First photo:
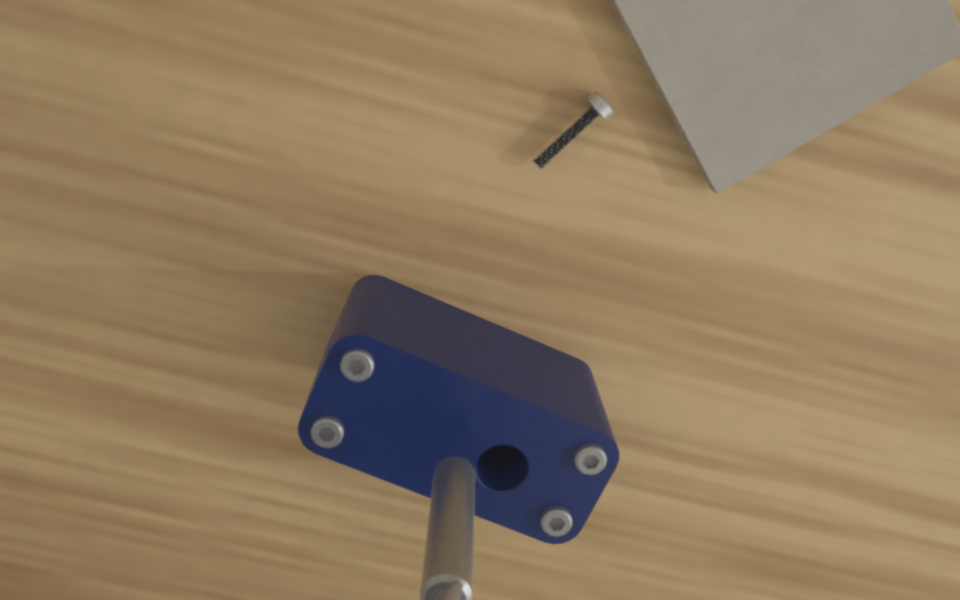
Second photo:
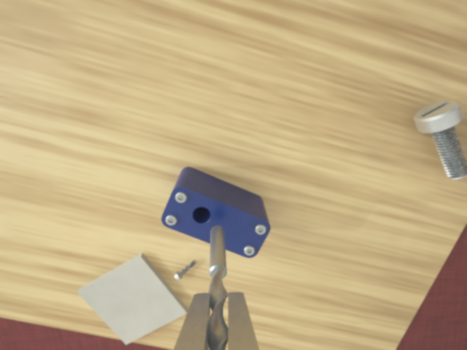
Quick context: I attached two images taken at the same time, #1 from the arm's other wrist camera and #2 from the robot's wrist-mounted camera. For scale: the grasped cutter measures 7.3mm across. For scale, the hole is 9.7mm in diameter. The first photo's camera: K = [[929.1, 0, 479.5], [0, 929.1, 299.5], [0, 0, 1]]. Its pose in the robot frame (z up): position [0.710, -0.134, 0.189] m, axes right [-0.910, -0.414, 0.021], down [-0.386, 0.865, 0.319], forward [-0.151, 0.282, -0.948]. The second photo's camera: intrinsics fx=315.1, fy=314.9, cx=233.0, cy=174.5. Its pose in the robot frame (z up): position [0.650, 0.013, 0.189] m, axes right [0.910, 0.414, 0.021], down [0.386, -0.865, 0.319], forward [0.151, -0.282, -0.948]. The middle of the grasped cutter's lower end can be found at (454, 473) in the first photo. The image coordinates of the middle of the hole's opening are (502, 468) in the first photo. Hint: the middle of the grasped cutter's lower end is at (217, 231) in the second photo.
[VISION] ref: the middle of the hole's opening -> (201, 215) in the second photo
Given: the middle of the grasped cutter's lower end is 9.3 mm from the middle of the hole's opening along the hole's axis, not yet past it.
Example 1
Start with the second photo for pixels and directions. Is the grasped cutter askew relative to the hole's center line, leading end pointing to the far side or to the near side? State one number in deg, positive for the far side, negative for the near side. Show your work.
If it were straight, the grasped cutter would be seen about 29° from end-on
It's seen about 29° from end-on
Its back end leans 29 - 29 = 0°
So: 0

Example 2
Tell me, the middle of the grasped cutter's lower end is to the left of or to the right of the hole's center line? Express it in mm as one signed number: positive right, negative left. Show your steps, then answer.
Leading end at (217, 231), hole at (201, 215)
Gap along the axis ≈ 9.3 mm
Pushed straight in, it lands at (218, 222)
Its miss has a component of 17.2 px right
Scale that way ≈ 1.86 px/mm
Offset = 17.2 / 1.86 = 9.2 mm
So: 9.2

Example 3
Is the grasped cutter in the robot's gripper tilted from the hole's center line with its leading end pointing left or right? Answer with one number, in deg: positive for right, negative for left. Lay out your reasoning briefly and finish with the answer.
Leading end at (217, 231)
50 mm back along its center line: (218, 298)
If it were straight, that would be at (214, 298)
The difference has a component of 4.2 px right
At about 2.76 px/mm, that's 4.2 / 2.76 = 1.5 mm
Its back end leans asin(1.5 / 50) = 2° that way, so its leading end points left
So: -2

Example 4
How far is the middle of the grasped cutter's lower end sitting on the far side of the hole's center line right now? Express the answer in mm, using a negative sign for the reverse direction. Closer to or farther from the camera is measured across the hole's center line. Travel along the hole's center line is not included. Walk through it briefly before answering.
The second photo: leading end at (217, 231), hole at (201, 215)
The first photo: leading end at (454, 473), hole at (502, 468)
Let g be the gap along the axis, d the offset away from the second photo's camera, and s the offset to the right in the second photo
s ≈ 9.2 mm
In the second photo it looks 6.6 mm out along the axis: 0.44 g + 0.9 d - 0.05 s = 6.6
In the first photo it looks 0.0 mm out along the axis: 0.49 g - 0.86 d - 0.18 s = 0.0
Solving: g = 9.2 mm, d = 3.3 mm
So: 3.3
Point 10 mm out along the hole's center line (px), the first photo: (504, 496)
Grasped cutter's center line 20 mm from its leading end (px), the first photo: (450, 537)
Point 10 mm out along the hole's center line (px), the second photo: (200, 224)
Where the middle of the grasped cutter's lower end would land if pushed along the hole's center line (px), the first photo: (454, 447)
